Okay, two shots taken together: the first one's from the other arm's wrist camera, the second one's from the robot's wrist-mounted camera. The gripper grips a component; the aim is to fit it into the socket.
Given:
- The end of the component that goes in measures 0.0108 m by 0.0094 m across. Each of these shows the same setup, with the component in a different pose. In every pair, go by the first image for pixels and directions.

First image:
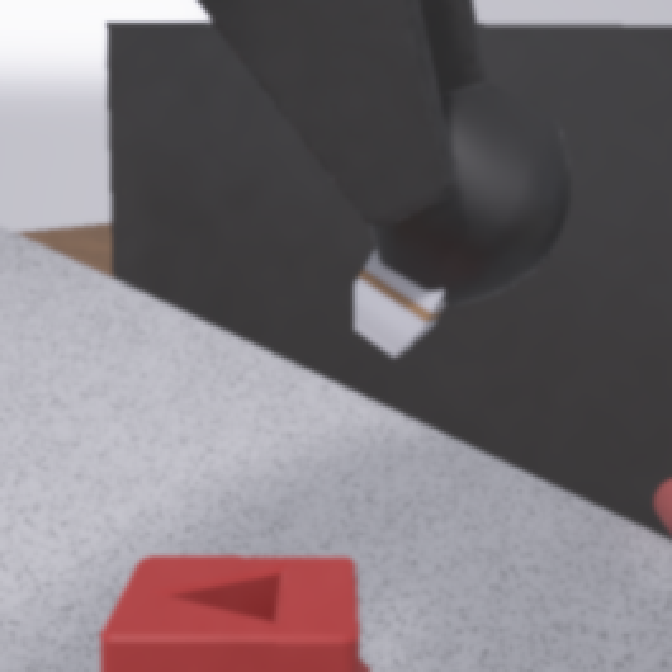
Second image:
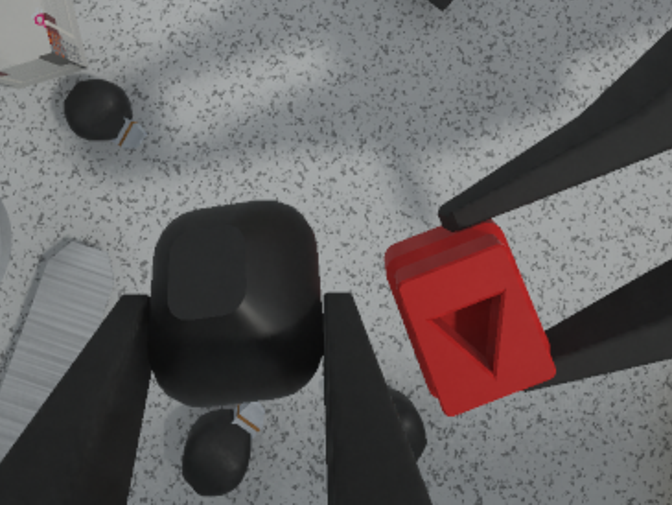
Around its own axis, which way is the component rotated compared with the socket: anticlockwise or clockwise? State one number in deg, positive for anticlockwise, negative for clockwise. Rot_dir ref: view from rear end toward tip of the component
-13

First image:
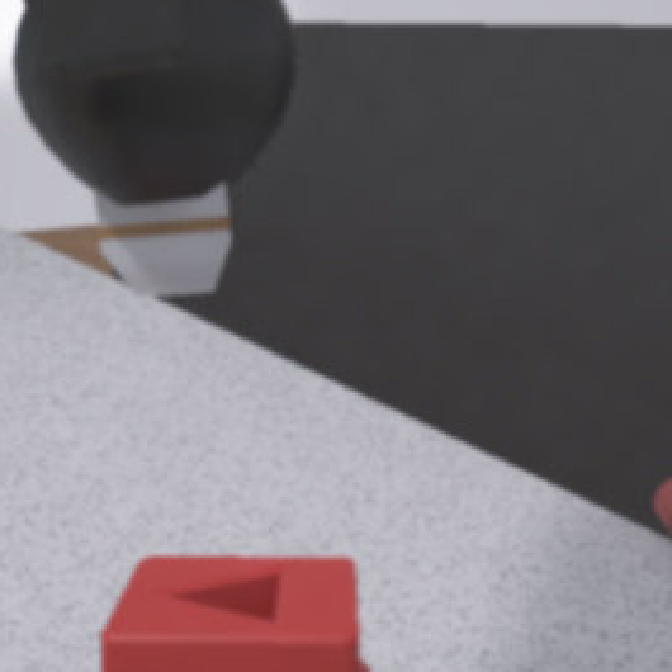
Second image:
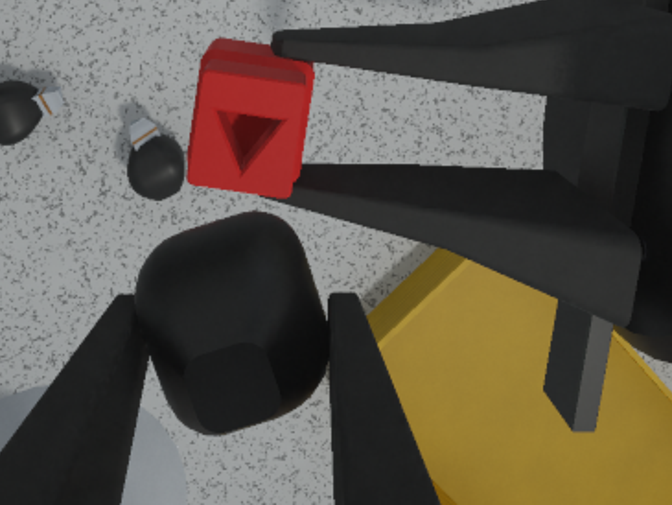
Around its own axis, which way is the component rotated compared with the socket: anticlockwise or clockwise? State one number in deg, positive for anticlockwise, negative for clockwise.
25

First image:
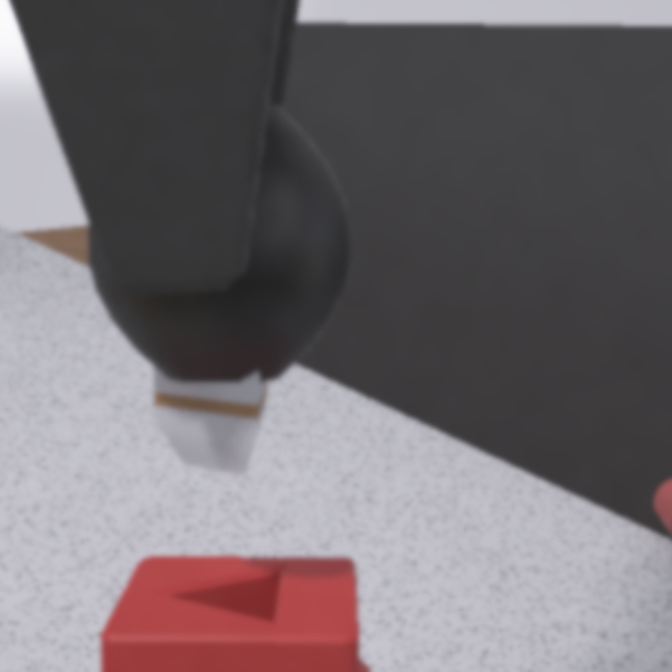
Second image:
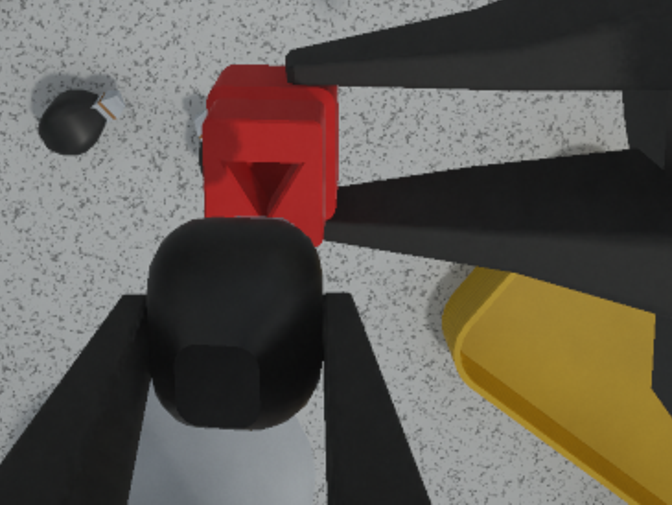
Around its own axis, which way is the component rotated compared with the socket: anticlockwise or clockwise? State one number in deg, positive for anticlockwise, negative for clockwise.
0

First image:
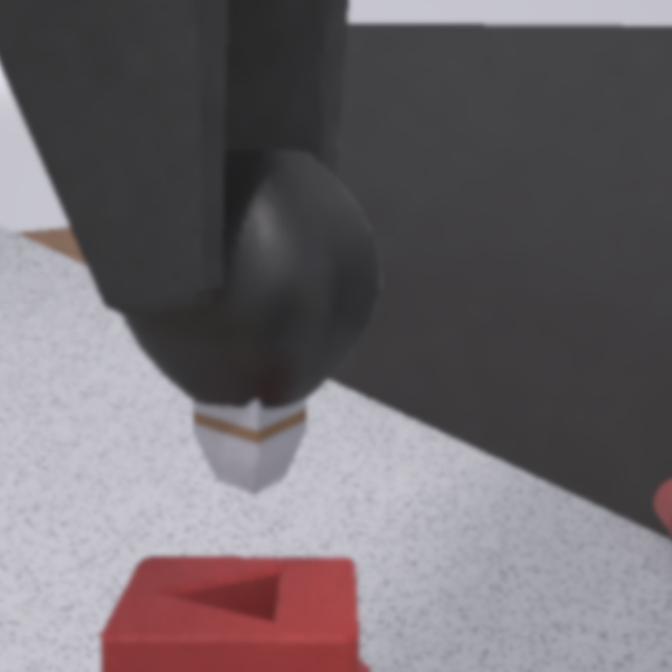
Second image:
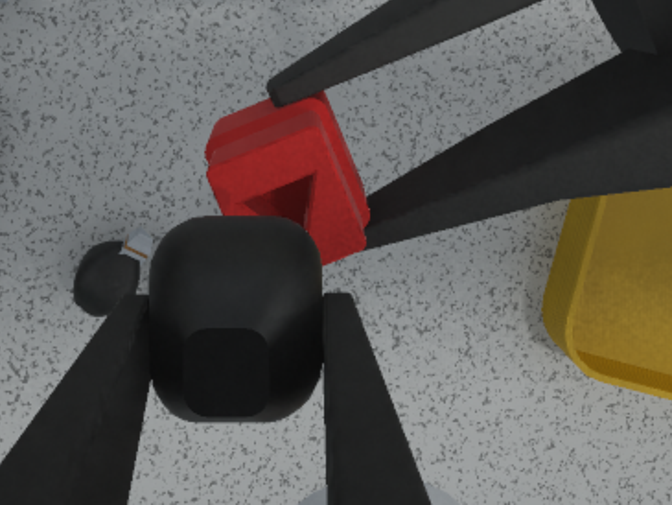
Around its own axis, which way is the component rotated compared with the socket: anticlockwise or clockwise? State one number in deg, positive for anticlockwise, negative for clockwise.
-22

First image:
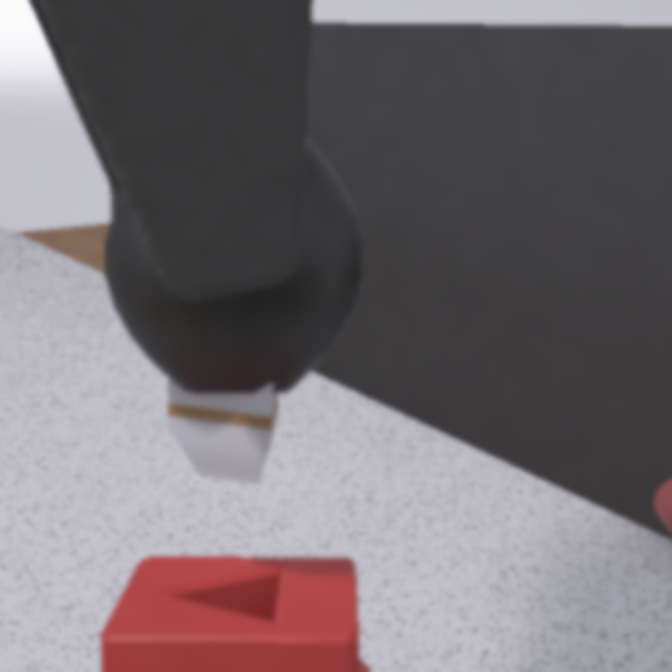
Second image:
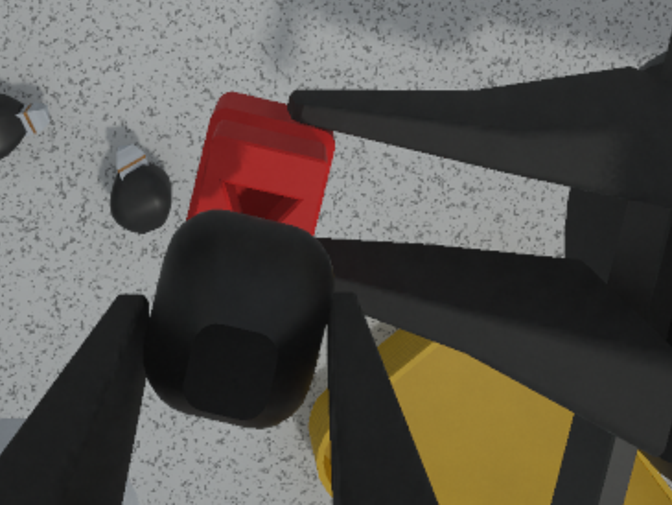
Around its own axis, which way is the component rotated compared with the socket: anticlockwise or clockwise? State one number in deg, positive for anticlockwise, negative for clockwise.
0
